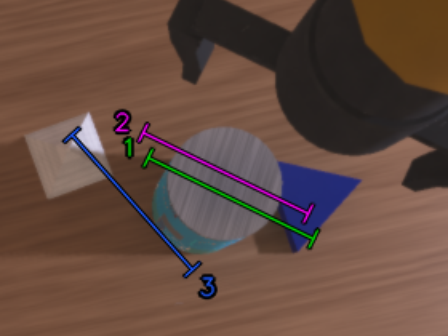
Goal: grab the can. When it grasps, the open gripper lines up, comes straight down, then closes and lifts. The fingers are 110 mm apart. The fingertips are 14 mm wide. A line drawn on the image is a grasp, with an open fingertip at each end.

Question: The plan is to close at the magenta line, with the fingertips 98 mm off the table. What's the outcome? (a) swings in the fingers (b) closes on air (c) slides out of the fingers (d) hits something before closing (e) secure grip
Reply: e
